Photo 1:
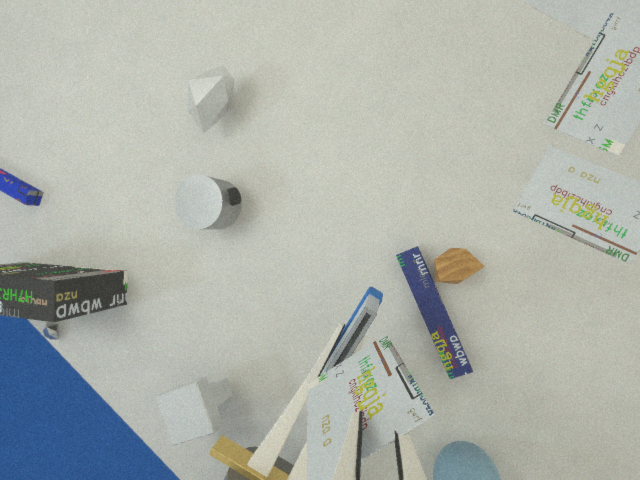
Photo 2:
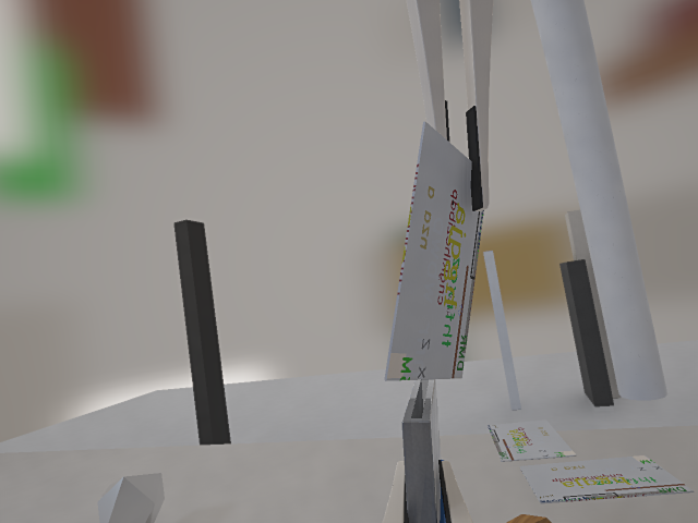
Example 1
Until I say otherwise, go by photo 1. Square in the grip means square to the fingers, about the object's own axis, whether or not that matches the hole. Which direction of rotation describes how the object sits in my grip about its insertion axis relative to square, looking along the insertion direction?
Counterclockwise

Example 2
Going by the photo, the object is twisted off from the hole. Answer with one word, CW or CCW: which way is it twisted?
CW

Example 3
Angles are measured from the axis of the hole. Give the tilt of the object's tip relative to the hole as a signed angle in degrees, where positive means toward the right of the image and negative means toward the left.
-12°

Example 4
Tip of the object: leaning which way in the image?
Left

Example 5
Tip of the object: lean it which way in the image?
Right

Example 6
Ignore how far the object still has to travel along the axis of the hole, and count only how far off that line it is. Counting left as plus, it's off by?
-2.6 mm
